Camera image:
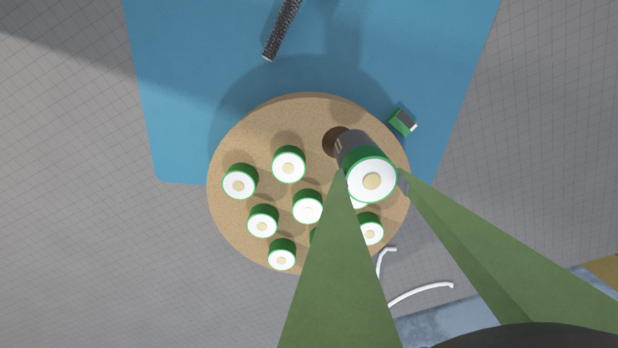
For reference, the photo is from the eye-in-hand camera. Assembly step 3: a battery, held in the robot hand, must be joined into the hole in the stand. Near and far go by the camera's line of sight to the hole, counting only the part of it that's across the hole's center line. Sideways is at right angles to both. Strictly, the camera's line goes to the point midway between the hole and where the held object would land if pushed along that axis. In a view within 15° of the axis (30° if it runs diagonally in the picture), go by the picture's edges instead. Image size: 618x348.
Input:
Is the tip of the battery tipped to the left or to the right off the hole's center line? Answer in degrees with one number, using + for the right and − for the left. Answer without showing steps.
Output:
0.0

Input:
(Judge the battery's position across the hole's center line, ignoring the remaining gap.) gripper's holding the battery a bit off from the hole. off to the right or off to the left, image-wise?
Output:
to the right

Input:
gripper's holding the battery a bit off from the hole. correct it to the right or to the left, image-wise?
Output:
to the left

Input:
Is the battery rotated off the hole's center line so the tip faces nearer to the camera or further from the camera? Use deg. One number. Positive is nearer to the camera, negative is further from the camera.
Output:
0.0
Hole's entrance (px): (338, 142)
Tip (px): (353, 148)
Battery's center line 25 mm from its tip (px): (359, 159)
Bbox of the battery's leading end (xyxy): [333, 128, 372, 165]
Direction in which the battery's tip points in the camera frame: [-0.02, -0.43, 0.90]

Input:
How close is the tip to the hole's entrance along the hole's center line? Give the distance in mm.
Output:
Can't tell exactly from this far: about 23 to 48 mm. A closer look would help.
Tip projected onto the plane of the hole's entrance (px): (346, 136)
